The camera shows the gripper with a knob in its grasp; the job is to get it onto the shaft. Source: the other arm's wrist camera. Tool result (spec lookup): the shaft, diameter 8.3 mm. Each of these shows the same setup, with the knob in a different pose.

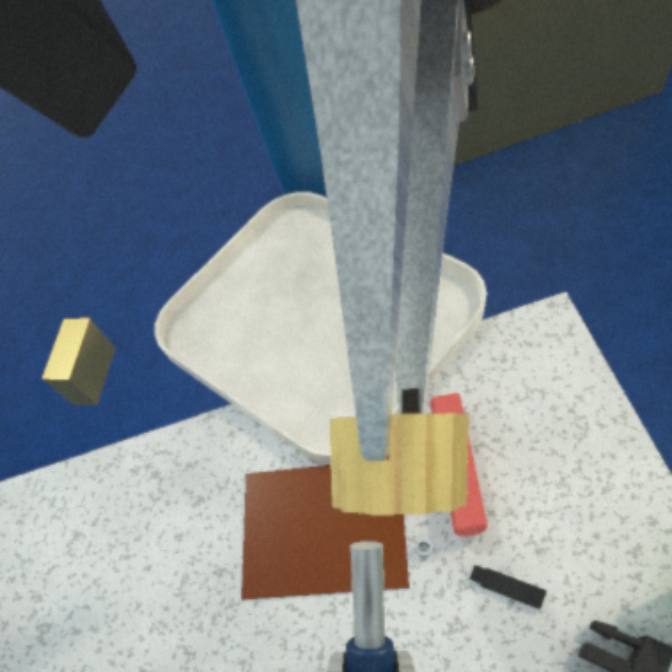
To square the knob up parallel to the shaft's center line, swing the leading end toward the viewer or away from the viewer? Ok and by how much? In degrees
2 degrees away
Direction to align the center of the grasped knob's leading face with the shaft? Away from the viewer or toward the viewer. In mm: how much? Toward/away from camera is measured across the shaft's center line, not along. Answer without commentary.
1.3 mm away
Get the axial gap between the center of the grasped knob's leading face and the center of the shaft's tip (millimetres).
10.6

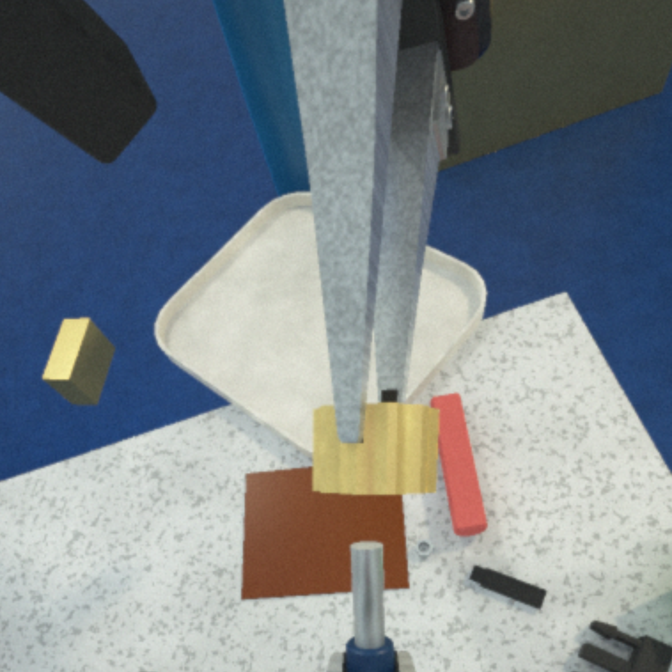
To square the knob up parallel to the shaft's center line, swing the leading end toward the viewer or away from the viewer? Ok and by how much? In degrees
5 degrees away
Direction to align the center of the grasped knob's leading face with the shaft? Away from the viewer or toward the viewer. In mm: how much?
9.3 mm toward
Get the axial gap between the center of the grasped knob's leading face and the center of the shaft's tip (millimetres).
12.6

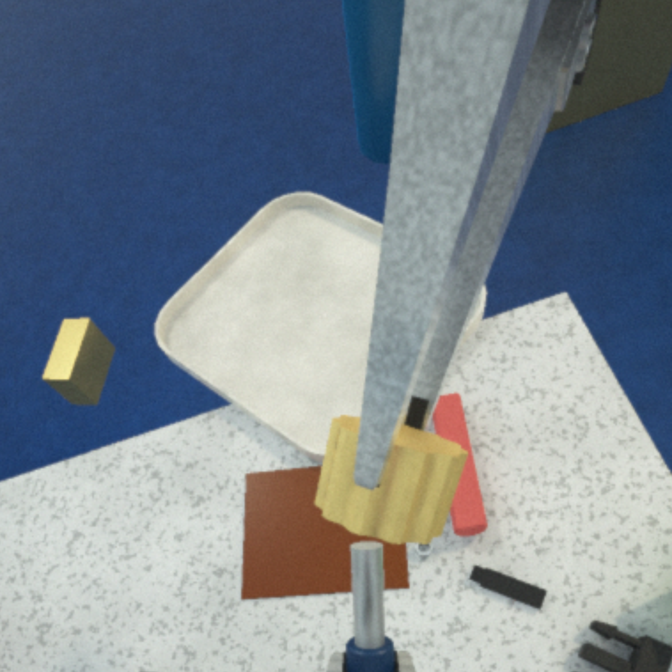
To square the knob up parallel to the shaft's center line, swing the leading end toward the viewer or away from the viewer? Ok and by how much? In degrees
9 degrees toward
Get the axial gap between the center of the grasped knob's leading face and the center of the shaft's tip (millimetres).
7.6

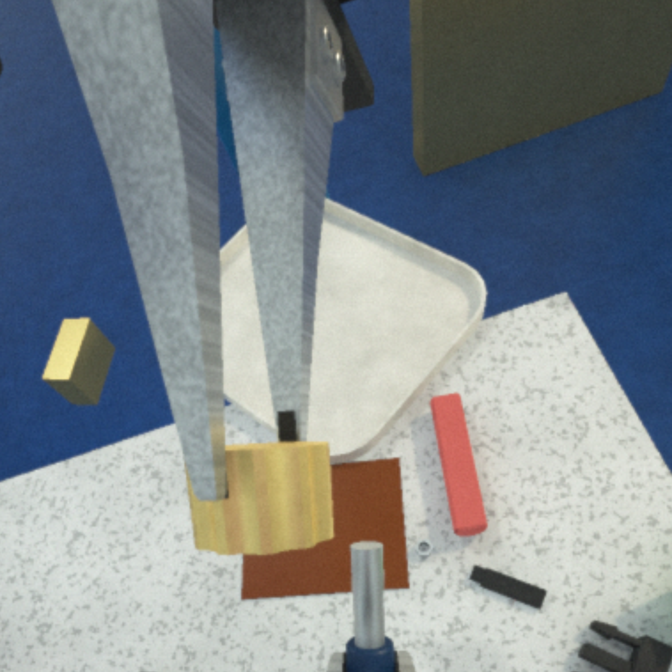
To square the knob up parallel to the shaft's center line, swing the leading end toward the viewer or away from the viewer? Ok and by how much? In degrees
0 degrees
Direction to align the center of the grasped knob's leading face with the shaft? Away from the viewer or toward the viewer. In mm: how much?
7.5 mm away
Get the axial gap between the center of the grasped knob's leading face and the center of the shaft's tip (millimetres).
5.5

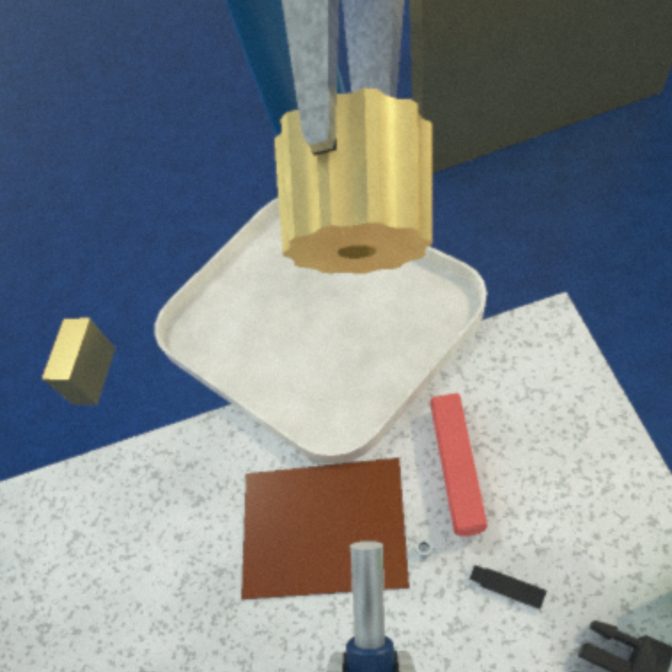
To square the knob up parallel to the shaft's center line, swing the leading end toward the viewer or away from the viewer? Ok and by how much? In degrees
0 degrees
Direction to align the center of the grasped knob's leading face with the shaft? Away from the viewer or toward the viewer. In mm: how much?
0.0 mm
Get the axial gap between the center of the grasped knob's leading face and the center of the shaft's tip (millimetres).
67.2

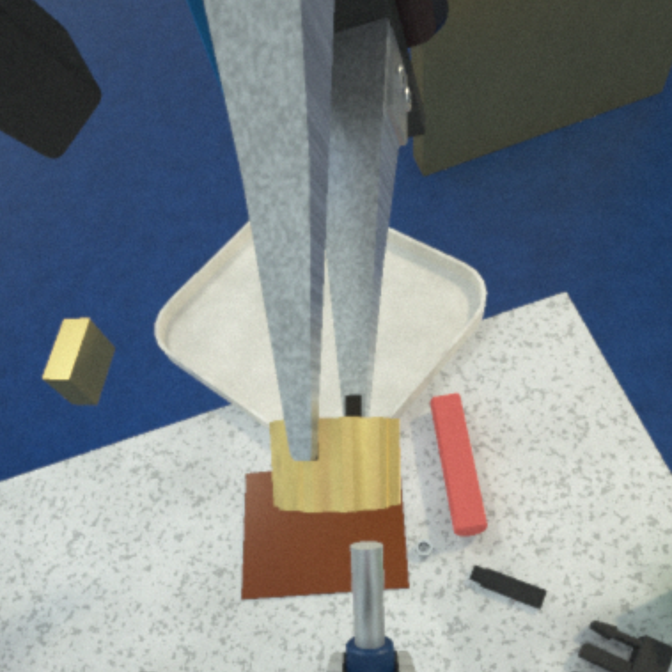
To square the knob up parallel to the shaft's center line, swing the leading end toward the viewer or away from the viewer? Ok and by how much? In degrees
3 degrees away
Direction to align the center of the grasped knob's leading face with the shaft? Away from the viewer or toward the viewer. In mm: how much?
4.8 mm toward
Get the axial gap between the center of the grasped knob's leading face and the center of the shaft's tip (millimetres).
10.3

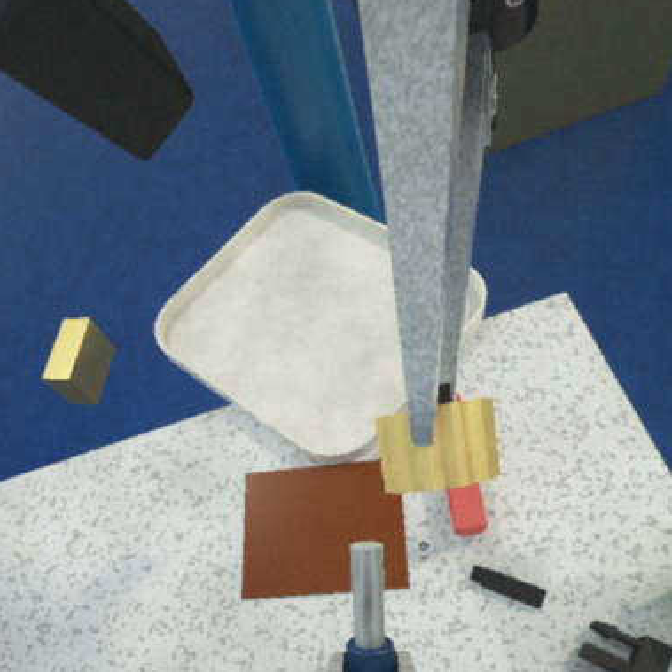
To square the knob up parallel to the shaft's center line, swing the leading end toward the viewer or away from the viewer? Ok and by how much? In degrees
2 degrees away
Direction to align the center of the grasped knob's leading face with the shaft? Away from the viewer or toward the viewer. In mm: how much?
22.2 mm toward
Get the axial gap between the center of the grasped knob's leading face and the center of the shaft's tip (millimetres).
12.7

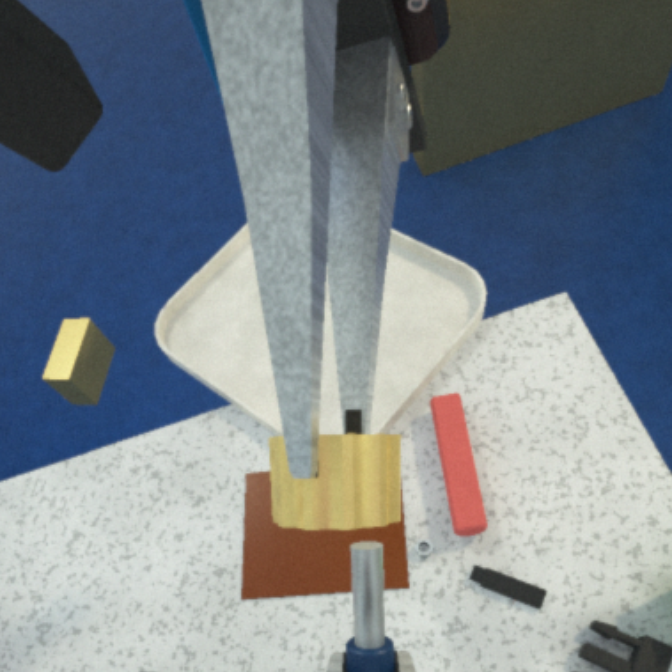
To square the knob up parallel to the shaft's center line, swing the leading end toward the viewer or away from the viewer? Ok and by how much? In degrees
3 degrees away
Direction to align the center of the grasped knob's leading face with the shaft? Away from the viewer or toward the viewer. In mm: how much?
2.1 mm toward
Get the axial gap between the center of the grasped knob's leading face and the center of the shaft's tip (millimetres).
6.5
